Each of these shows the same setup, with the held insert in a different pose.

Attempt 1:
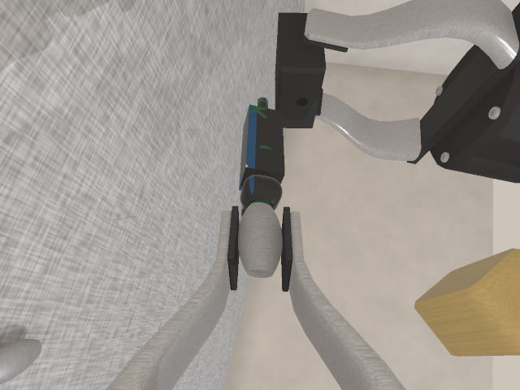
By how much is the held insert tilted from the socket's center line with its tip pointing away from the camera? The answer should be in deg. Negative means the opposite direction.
13.4
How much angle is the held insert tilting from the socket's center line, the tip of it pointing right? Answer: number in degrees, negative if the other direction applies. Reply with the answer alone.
-1.0
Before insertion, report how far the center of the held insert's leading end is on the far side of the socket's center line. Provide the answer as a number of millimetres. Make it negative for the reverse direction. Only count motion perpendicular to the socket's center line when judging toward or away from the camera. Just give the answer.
-2.0
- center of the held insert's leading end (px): [262, 101]
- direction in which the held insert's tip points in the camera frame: [0.01, -0.76, 0.64]

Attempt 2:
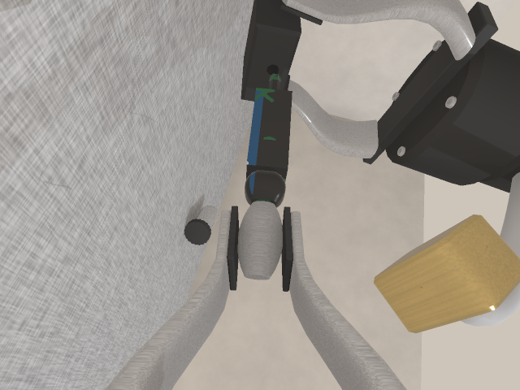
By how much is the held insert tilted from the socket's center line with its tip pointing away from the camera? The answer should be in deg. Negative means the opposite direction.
-4.4
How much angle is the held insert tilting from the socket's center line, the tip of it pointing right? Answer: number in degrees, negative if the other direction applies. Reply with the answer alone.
4.2
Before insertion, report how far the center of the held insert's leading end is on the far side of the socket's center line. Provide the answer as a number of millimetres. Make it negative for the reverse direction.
-3.5
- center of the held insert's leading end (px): [275, 77]
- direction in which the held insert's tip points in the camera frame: [0.09, -0.87, 0.49]

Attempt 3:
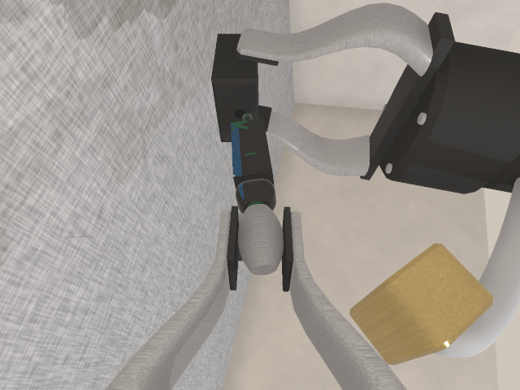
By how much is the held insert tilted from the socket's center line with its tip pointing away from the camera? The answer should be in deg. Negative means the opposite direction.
13.3
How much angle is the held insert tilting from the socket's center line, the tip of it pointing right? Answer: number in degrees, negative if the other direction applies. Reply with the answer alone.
-4.5
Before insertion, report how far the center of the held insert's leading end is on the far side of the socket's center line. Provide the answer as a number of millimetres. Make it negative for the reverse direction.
-0.5
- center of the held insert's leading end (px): [247, 117]
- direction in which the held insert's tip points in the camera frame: [-0.08, -0.68, 0.73]

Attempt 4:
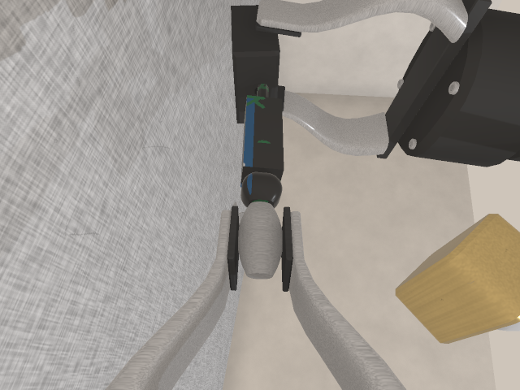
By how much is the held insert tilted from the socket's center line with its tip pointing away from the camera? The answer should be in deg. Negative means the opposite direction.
1.5
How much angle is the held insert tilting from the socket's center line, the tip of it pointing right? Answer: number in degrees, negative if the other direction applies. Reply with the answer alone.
4.2
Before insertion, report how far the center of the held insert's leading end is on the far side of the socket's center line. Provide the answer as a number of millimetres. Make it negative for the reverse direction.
-2.0
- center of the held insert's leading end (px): [262, 87]
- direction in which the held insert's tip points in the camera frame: [0.02, -0.83, 0.56]

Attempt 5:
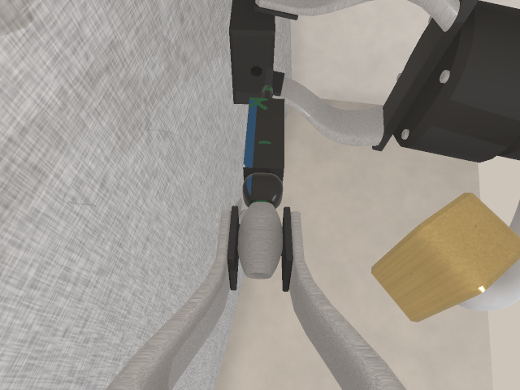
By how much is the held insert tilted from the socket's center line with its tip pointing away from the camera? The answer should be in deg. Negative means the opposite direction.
0.7
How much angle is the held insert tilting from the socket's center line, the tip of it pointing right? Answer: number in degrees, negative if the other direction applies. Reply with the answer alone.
1.6
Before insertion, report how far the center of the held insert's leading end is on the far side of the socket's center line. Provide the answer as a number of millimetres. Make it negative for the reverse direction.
0.3
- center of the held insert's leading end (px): [267, 89]
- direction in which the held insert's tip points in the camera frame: [0.04, -0.82, 0.57]
